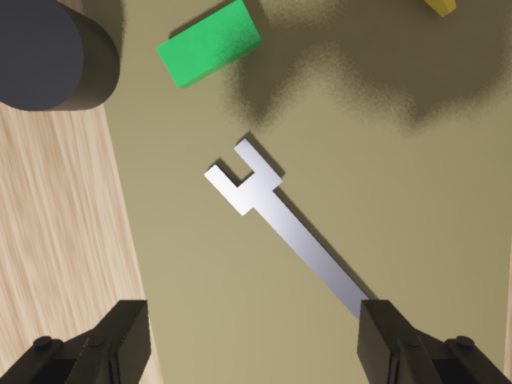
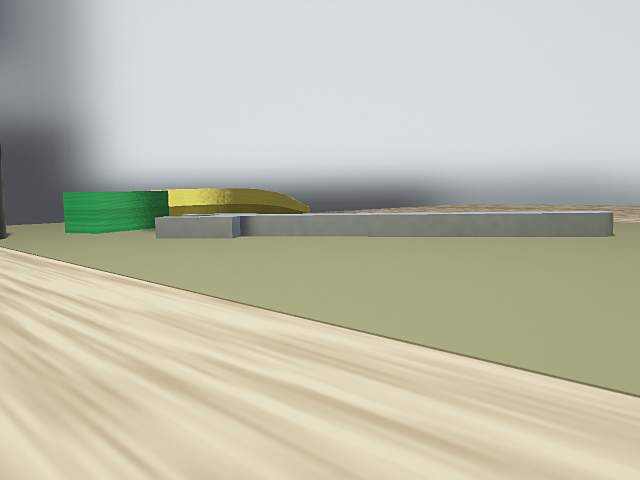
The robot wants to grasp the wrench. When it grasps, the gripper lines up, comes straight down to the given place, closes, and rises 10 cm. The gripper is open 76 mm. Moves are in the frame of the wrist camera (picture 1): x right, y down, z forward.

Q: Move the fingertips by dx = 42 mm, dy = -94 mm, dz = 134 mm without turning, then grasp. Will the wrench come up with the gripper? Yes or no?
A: No

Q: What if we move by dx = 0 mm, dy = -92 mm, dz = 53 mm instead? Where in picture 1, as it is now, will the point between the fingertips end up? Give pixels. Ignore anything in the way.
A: [254, 107]

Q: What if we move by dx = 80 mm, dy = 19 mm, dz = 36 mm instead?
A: [427, 338]
